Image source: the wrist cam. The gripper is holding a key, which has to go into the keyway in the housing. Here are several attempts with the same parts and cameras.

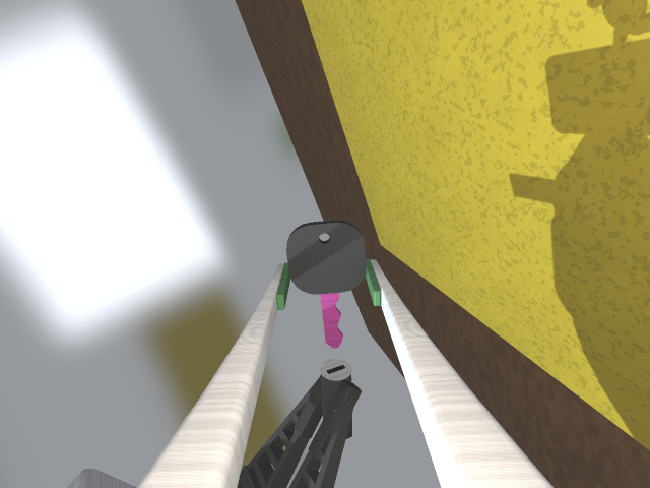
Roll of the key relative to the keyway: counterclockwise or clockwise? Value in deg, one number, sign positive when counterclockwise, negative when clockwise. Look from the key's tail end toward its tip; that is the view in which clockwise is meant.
-25
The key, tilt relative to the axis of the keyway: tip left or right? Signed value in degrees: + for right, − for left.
+3
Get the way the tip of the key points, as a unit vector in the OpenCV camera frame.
[0.10, 0.92, 0.39]

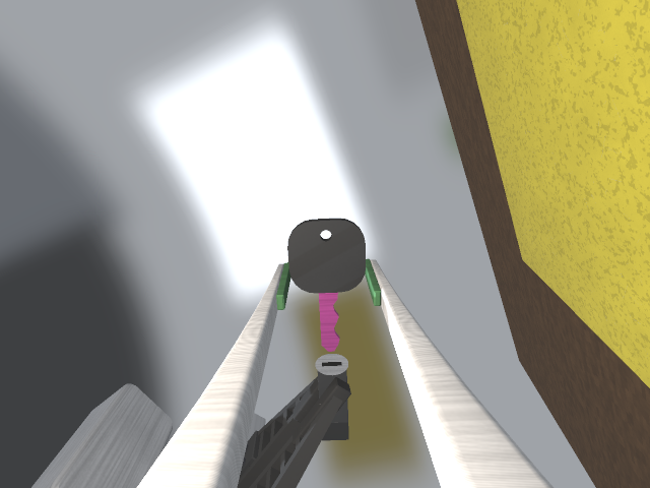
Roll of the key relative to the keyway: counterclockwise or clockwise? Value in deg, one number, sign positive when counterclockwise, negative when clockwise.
0
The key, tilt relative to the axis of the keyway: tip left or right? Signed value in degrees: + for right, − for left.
0
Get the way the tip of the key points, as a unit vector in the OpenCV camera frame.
[0.05, 0.95, 0.31]

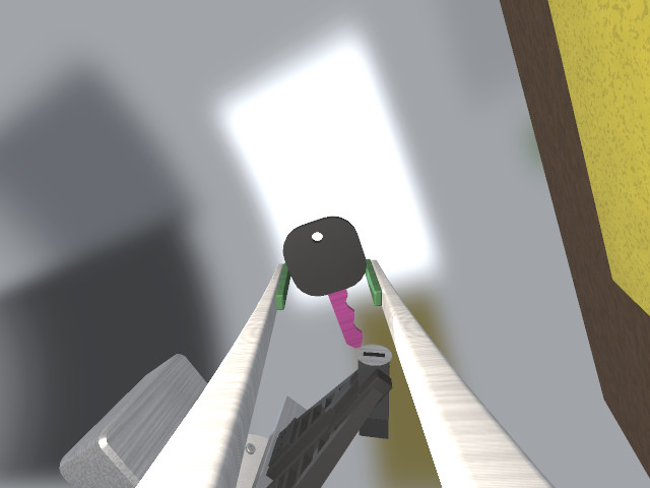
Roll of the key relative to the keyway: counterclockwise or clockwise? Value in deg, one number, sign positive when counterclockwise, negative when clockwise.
+11
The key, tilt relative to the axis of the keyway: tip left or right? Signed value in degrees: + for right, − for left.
+16
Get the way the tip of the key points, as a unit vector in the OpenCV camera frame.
[0.33, 0.90, 0.29]

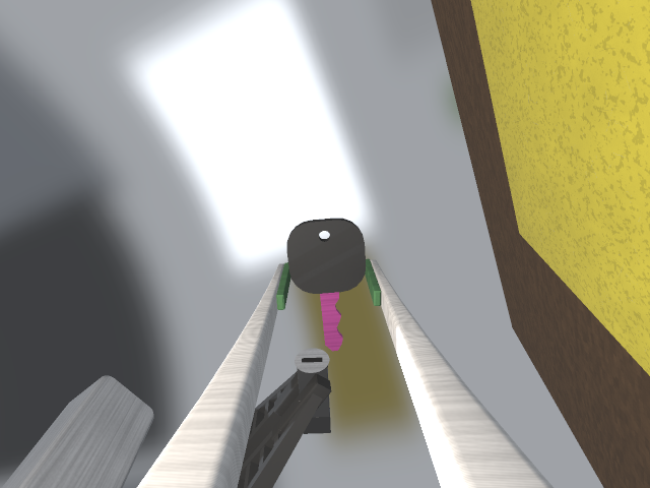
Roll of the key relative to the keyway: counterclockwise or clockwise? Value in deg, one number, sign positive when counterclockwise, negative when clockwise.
0
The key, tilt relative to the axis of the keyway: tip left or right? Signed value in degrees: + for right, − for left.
+2
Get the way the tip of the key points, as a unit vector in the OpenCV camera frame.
[0.09, 0.94, 0.32]

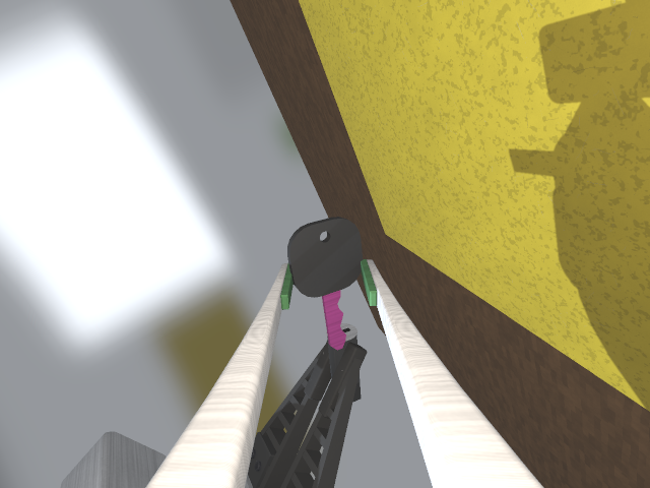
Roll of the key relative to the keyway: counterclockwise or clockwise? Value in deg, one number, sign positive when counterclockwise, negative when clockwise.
-2
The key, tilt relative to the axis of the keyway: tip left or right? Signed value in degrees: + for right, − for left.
+2
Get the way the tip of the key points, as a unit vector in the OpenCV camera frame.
[0.14, 0.93, 0.34]

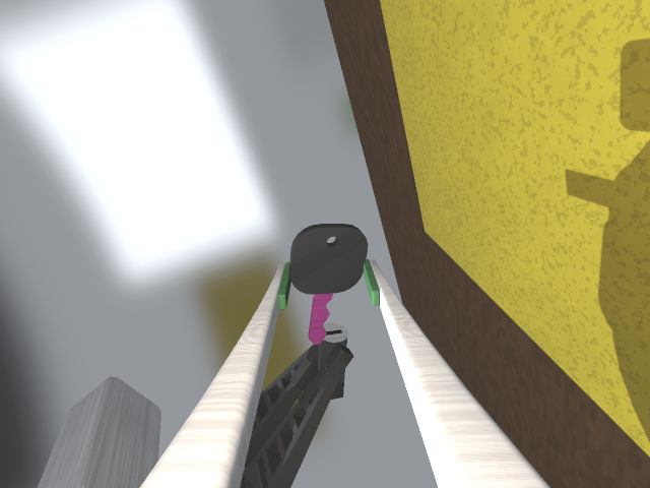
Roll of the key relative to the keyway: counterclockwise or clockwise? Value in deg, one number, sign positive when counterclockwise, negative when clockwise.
0
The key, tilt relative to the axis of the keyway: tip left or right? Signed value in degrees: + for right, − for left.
-5
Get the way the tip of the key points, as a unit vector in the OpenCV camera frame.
[-0.11, 0.88, 0.46]

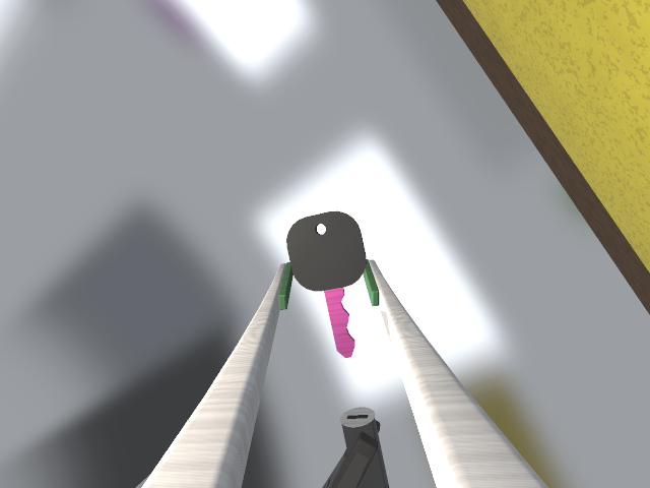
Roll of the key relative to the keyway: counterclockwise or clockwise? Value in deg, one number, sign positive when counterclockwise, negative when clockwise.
+4
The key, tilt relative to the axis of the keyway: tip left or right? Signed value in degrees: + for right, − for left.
0
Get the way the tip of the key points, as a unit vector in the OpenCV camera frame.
[0.21, 0.98, 0.02]

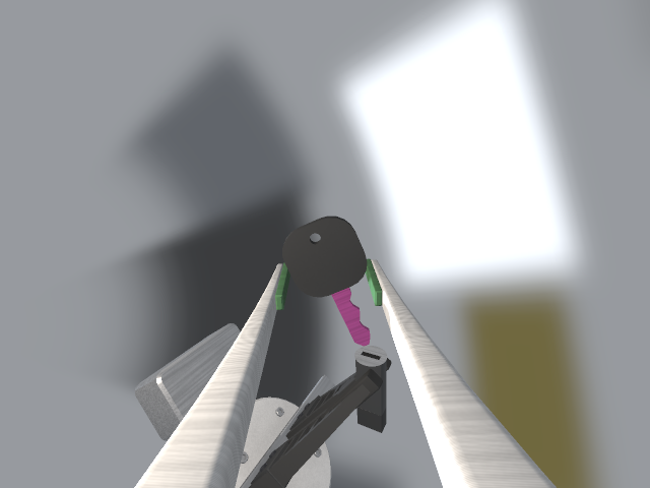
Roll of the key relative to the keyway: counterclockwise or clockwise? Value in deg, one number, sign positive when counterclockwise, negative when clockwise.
+29
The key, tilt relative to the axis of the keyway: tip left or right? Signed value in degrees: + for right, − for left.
+21
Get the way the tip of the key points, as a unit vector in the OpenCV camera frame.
[0.42, 0.87, 0.27]
